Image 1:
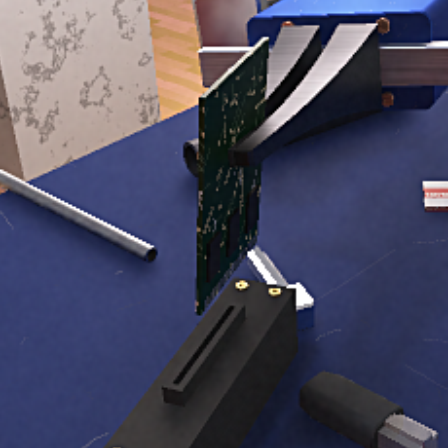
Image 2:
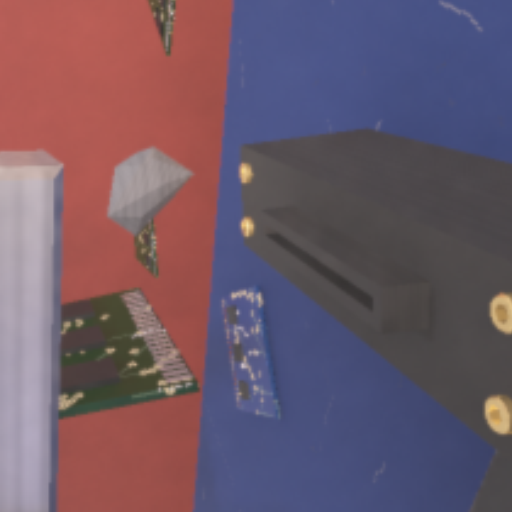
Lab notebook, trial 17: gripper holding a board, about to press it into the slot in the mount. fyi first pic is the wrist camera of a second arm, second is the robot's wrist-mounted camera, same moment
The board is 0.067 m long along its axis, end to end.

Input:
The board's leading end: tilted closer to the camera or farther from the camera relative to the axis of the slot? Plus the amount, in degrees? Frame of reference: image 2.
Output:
2° closer

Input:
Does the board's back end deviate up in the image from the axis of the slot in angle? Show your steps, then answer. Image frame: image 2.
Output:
Leading end at (165, 331)
10 mm back along its center line: (104, 343)
If it were straight, that would be at (104, 337)
The difference has a component of 6.3 px down in the image
At about 6.03 px/mm, that's 6.3 / 6.03 = 1.0 mm
Its back end leans asin(1.0 / 10) = 6° that way, so its leading end points up in the image
Final answer: No

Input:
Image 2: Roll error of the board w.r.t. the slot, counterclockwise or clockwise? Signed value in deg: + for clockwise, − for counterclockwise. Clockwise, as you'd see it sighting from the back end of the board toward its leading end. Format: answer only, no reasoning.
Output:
0

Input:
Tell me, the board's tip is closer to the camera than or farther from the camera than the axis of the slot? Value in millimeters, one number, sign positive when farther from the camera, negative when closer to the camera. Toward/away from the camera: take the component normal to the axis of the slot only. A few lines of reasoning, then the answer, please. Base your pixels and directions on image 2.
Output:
Image 2: leading end at (165, 331), slot at (310, 261)
Image 1: leading end at (227, 276), slot at (205, 343)
Let g be the gap along the axis, d the offset away from image 2's camera, and s the offset downward in image 2
s ≈ 8.8 mm
In image 2 it looks 22.7 mm out along the axis: 0.94 g + 0.34 d - 0.01 s = 22.7
In image 1 it looks 19.2 mm out along the axis: 0.8 g - 0.59 d - 0.08 s = 19.2
Solving: g = 24.5 mm, d = -0.6 mm
Final answer: -0.6
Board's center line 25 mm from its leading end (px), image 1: (230, 205)
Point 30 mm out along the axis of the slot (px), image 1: (196, 262)
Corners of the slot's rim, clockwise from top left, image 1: (229, 305), (235, 306), (178, 385), (171, 383)
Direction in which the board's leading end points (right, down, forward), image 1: [-0.06, 0.78, 0.63]
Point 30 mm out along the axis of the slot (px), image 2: (123, 282)
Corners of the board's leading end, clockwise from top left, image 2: (140, 287), (197, 380), (199, 390), (141, 295)
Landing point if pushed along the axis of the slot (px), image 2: (319, 314)
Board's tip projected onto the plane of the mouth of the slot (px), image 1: (233, 341)

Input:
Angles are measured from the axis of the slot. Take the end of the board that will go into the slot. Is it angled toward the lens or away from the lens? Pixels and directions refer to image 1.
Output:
Away from the lens
